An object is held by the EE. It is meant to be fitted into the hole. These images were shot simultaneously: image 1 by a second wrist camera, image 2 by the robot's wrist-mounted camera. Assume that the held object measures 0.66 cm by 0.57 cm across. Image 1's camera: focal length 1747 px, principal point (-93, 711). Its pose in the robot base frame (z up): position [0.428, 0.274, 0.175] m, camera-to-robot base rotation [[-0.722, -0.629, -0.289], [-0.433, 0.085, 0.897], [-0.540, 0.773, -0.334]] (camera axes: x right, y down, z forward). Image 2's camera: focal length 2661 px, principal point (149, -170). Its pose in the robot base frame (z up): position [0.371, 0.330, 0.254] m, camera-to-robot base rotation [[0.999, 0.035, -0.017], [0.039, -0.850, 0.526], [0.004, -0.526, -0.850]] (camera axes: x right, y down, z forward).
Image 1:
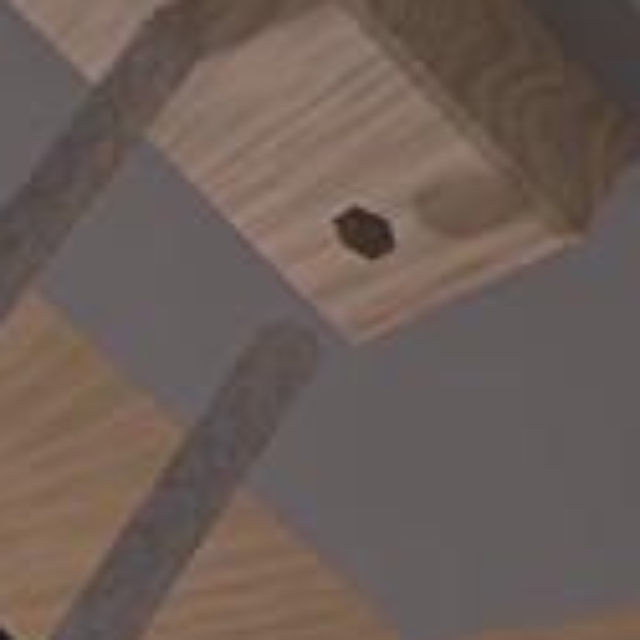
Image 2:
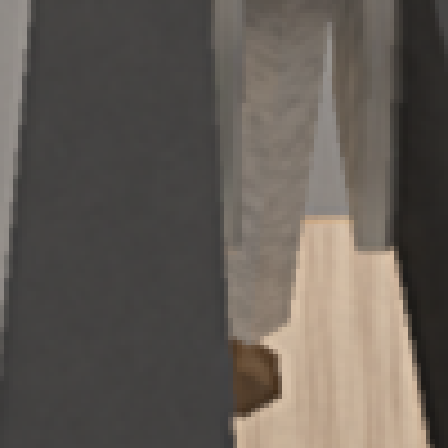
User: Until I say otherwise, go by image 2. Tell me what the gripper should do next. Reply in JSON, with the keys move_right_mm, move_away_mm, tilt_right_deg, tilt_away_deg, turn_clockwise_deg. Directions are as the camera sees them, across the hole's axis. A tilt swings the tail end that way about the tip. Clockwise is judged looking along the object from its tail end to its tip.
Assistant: {"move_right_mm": 0.0, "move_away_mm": 0.0, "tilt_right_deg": 0, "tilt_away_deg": 0, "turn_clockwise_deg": 0}
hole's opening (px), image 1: (365, 233)
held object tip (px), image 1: (294, 340)
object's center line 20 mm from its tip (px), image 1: (190, 493)
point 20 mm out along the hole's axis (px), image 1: (267, 378)
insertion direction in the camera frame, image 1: [0.54, -0.77, 0.33]
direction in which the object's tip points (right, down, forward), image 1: [0.54, -0.77, 0.33]
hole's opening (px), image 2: (241, 375)
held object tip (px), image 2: (248, 303)
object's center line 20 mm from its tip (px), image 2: (259, 189)
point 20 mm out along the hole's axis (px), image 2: (251, 276)
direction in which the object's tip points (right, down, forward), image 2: [-0.01, 0.53, 0.85]
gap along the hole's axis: 14.8 mm
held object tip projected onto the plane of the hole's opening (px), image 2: (241, 376)
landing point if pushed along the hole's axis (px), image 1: (365, 233)
